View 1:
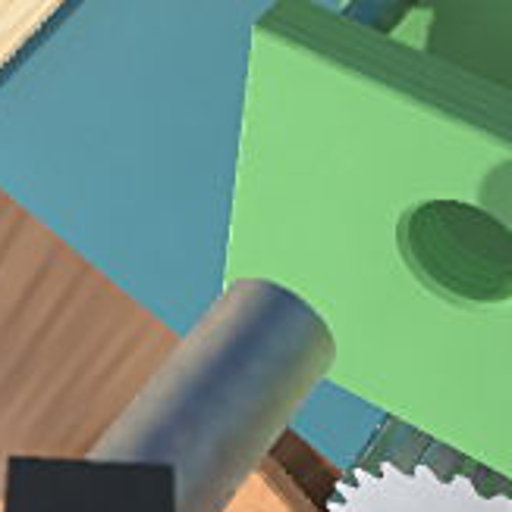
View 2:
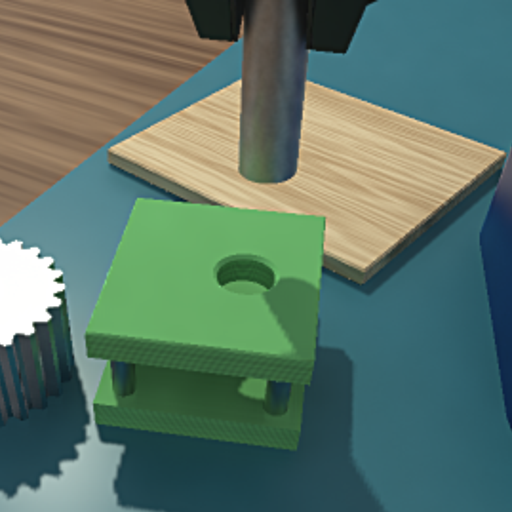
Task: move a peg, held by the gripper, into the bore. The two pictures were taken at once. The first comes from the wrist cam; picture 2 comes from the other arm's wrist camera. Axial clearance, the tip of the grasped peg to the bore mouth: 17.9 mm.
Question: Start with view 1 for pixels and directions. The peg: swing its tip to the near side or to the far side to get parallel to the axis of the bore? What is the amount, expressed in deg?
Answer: far side, 2.1°
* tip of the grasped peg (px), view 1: x=279, y=326
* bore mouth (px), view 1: x=462, y=256
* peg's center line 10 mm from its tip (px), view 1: x=216, y=406
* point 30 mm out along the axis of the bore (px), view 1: x=295, y=486
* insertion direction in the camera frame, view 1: [0.55, -0.62, 0.56]
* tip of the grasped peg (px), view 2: x=267, y=168
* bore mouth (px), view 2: x=246, y=273
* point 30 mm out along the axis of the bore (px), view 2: x=260, y=128
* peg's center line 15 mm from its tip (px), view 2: x=273, y=88
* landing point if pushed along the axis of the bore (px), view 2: x=259, y=249
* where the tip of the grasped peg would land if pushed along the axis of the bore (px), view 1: x=379, y=202
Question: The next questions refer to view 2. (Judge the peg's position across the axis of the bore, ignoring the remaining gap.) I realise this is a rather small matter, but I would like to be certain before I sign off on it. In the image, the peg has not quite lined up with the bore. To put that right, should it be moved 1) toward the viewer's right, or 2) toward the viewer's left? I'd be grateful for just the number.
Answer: 2
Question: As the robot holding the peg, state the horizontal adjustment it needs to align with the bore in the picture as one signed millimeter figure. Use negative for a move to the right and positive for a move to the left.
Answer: +2.1 mm
